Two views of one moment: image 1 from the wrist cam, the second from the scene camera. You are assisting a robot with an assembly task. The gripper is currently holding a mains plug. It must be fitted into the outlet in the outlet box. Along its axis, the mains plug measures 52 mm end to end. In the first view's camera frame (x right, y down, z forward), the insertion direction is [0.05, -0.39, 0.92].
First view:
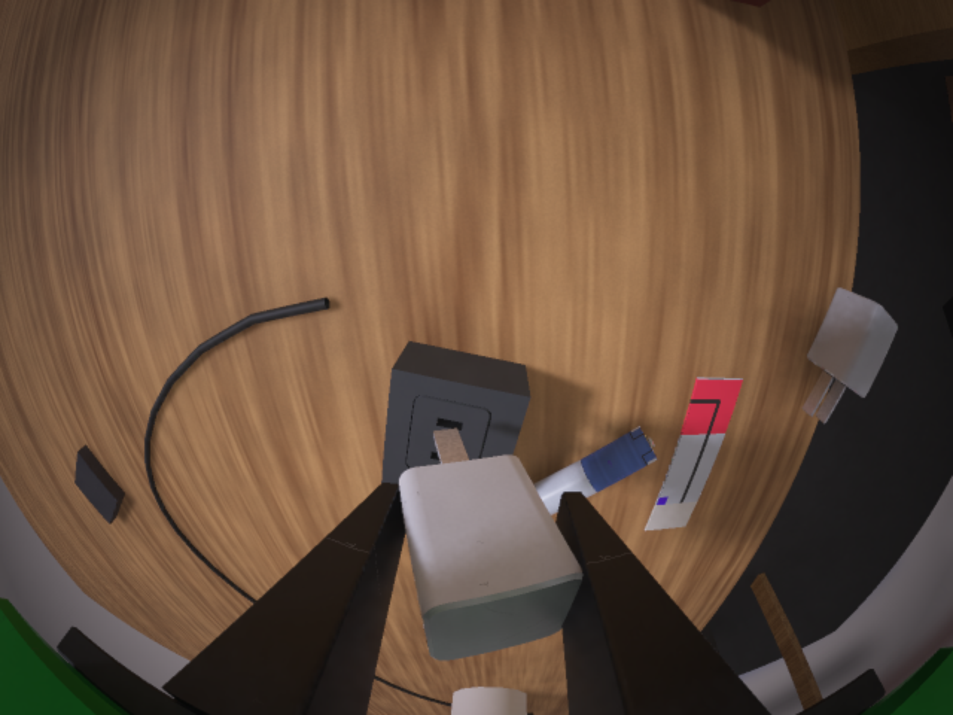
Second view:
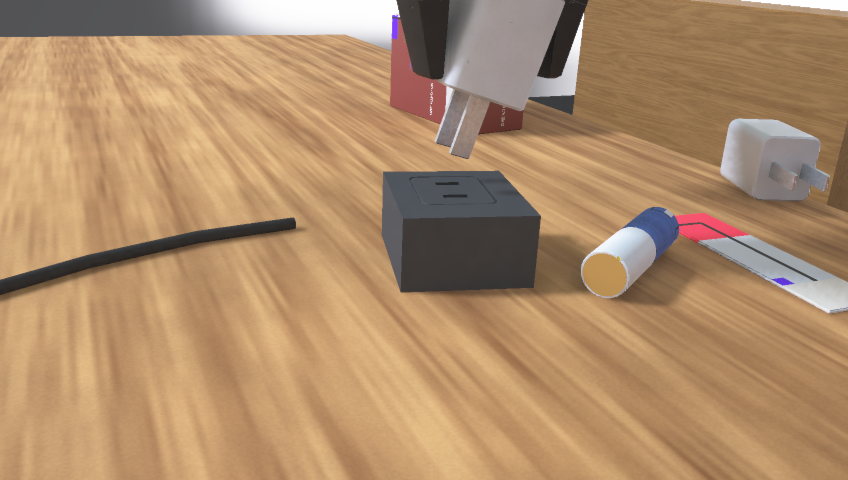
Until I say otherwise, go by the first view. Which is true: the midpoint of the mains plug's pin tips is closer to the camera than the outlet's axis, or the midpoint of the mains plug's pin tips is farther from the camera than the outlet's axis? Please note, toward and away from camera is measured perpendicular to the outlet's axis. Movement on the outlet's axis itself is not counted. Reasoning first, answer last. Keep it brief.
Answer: The first view: tip at (445, 450), outlet at (446, 441)
The second view: tip at (450, 150), outlet at (451, 189)
Let g be the gap along the axis, d the offset away from the first view's camera, and s the offset to the right in the first view
s ≈ 0.2 mm
In the first view it looks 2.4 mm out along the axis: 0.59 g + 0.81 d = 2.4
In the second view it looks 11.9 mm out along the axis: 0.95 g - 0.29 d + 0.06 s = 11.9
Solving: g = 11.0 mm, d = -5.0 mm
Final answer: Closer

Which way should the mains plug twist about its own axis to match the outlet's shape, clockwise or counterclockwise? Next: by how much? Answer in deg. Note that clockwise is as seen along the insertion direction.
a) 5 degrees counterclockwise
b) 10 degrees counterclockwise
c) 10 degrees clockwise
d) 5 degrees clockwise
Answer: c

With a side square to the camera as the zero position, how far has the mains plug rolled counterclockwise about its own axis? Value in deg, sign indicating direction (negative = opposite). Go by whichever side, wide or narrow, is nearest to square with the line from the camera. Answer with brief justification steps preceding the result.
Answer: Across its tip, its midline runs from (433, 451) to (456, 449)
Square to the camera, that would run from (433, 453) to (456, 447)
So it's rolled about 13° clockwise
Final answer: -13

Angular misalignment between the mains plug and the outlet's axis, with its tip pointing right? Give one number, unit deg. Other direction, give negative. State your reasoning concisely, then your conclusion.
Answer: Tip at (445, 450)
50 mm back along its center line: (501, 616)
If it were straight, that would be at (411, 619)
The difference has a component of 89.2 px right
At about 5.83 px/mm, that's 89.2 / 5.83 = 15.3 mm
Its back end leans asin(15.3 / 50) = 18° that way, so its tip points left
Final answer: -18

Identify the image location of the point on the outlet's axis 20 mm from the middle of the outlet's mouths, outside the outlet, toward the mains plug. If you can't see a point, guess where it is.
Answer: (436, 486)

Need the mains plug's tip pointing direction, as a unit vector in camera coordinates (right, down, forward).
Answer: [-0.26, -0.40, 0.88]

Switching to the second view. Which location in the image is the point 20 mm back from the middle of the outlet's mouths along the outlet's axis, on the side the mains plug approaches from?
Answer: (455, 125)

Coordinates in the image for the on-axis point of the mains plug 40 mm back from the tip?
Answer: (497, 22)

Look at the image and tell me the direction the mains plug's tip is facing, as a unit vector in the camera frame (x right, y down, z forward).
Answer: [-0.33, 0.90, 0.27]

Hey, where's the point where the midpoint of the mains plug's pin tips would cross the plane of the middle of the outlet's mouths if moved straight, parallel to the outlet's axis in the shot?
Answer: (449, 184)

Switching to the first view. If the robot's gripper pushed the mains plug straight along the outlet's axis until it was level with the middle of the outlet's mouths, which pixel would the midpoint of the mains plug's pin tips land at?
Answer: (449, 428)

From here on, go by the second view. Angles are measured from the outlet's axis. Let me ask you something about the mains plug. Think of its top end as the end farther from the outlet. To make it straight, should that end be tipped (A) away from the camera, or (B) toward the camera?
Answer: B

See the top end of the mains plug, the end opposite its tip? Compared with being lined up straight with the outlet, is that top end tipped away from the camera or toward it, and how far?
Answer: Away from the camera, 6 degrees.

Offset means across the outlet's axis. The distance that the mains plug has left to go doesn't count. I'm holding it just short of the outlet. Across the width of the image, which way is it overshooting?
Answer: To the left.

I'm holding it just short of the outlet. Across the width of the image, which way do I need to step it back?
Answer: To the right.
